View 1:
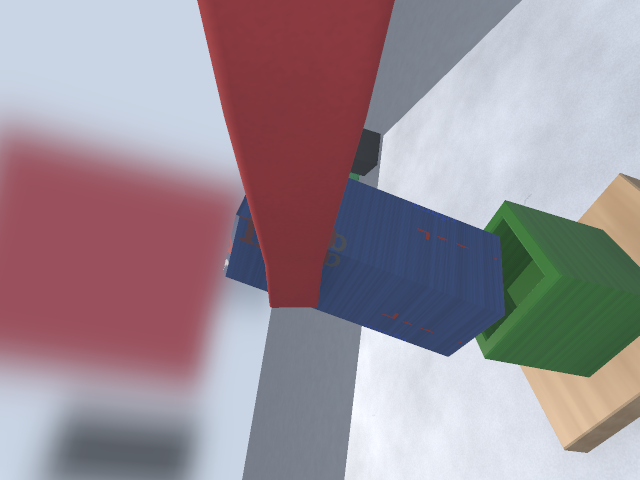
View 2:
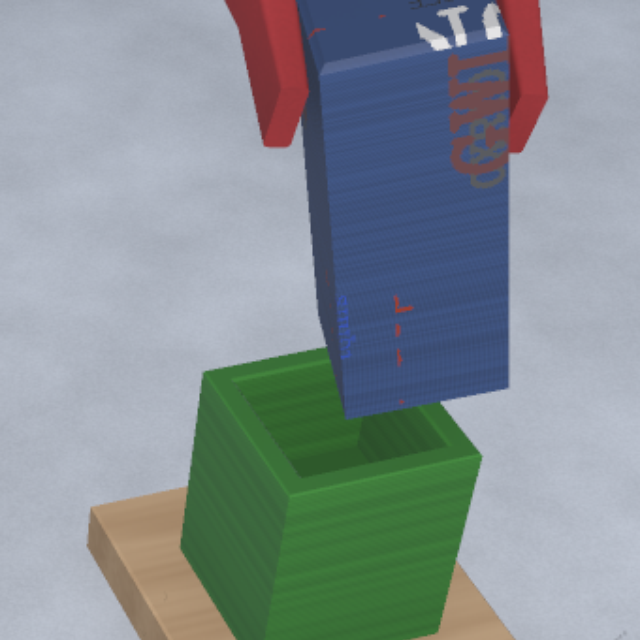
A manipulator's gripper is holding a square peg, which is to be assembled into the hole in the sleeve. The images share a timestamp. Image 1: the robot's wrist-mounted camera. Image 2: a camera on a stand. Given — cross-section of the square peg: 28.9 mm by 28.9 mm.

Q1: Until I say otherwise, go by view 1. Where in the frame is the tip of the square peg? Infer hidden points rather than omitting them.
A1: x=476, y=298

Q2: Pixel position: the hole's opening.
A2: x=494, y=277

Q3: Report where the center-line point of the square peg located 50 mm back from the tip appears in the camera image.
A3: x=327, y=242

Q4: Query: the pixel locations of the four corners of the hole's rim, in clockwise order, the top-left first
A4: x=502, y=217, x=543, y=275, x=486, y=338, x=457, y=278

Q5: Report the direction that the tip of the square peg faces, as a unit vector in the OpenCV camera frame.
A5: [0.93, 0.35, 0.08]

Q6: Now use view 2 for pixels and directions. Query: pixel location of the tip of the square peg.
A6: x=411, y=355

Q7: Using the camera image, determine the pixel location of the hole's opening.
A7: x=340, y=411

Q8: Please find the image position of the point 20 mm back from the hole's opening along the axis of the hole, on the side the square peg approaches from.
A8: x=356, y=323

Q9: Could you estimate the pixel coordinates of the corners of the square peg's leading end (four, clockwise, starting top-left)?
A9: x=326, y=322, x=468, y=293, x=500, y=390, x=351, y=418

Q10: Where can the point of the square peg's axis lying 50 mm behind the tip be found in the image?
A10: x=401, y=132

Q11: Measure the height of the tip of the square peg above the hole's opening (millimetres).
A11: 11.2 mm

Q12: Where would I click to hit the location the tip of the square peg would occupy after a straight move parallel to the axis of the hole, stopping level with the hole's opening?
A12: x=400, y=403

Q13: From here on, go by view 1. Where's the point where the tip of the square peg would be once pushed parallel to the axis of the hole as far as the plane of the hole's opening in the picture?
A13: x=506, y=305

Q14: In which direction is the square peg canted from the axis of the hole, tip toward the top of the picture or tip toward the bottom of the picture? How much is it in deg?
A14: Down, 7 degrees

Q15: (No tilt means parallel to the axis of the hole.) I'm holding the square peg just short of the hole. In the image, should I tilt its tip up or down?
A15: Up

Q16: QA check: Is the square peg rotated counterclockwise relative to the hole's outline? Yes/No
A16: No

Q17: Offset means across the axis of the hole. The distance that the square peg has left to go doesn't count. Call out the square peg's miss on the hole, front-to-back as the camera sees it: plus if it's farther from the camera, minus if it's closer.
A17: -8.6 mm

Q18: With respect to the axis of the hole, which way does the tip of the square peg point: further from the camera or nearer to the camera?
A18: Nearer

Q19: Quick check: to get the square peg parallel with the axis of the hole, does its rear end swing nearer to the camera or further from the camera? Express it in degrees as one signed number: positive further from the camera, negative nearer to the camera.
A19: -11
